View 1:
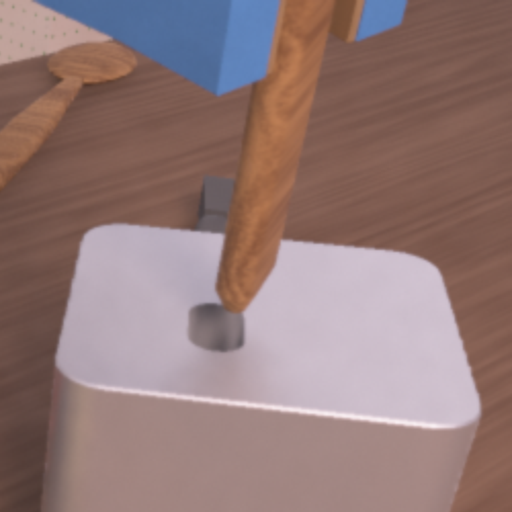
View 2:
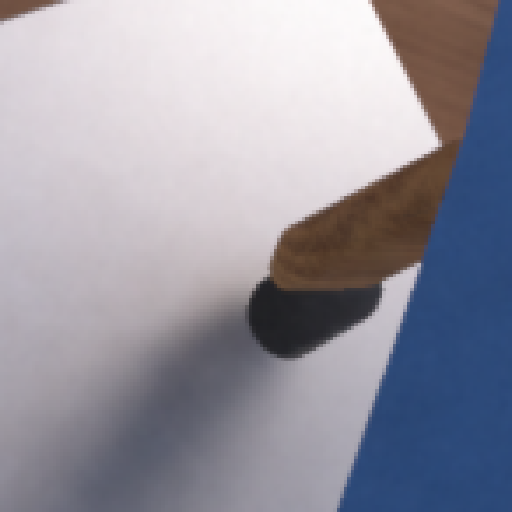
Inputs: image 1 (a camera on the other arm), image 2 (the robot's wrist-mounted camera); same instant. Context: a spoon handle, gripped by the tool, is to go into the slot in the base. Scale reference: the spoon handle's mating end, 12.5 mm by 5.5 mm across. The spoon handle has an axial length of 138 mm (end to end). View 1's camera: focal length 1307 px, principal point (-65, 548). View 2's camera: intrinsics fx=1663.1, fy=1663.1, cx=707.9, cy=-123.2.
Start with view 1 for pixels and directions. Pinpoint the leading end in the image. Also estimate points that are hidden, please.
(241, 297)

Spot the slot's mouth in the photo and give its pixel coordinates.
(216, 326)

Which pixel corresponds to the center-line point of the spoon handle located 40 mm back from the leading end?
(295, 30)

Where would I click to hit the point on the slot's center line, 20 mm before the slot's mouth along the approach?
(240, 191)

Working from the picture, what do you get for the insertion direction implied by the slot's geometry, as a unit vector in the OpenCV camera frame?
[-0.03, 0.80, 0.60]

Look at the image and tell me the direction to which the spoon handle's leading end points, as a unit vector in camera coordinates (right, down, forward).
[0.02, 0.64, 0.77]

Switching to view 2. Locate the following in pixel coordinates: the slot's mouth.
(317, 297)

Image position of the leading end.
(301, 271)

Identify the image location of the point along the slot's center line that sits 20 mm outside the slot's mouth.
(438, 239)

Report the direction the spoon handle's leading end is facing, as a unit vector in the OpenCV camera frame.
[-0.78, 0.45, 0.43]

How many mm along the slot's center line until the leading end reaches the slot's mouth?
3.6 mm

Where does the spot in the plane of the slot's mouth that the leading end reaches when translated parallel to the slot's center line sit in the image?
(281, 282)

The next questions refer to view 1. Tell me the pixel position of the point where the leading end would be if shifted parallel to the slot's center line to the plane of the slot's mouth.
(236, 320)

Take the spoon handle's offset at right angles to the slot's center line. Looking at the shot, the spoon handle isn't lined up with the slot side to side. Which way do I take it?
Left

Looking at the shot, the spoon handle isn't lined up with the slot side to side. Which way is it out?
Right

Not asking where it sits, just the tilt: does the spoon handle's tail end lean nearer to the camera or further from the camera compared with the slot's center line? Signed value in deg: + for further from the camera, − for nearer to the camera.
-14

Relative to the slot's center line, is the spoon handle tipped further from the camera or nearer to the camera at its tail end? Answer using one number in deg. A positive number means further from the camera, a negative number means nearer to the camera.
-14

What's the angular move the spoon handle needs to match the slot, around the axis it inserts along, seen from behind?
22 degrees counterclockwise

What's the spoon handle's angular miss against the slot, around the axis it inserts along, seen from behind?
22 degrees clockwise

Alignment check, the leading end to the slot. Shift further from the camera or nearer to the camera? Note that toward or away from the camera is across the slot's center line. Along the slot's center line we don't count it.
Nearer

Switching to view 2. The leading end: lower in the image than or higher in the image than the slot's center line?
Higher

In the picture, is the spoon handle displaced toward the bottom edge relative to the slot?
No
